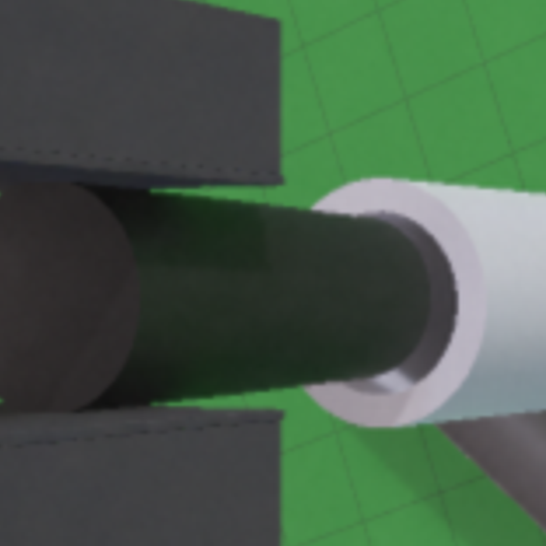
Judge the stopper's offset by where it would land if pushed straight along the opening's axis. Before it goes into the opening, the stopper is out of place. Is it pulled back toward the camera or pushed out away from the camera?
Pulled back
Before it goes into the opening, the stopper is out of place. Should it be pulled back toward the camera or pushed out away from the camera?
Pushed out
